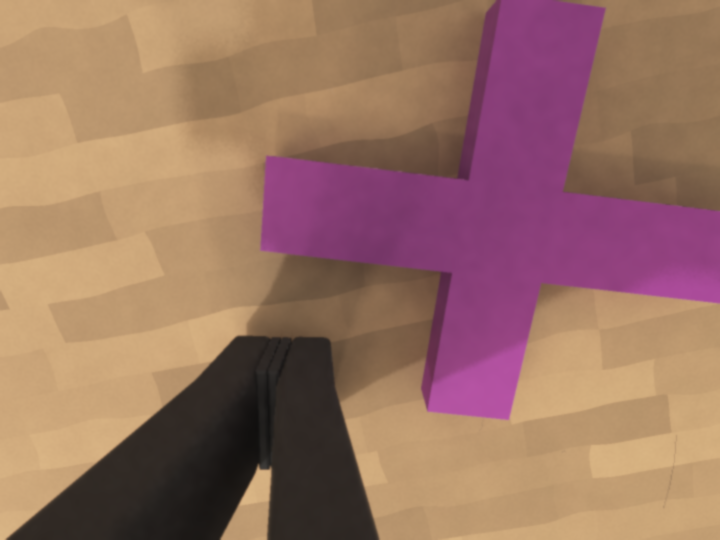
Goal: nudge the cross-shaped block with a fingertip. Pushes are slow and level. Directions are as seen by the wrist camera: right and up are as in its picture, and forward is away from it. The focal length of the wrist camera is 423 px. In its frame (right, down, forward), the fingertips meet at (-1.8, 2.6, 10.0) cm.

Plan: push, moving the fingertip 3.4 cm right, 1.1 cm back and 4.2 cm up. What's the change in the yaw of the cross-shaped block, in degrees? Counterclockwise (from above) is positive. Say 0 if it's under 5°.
-23
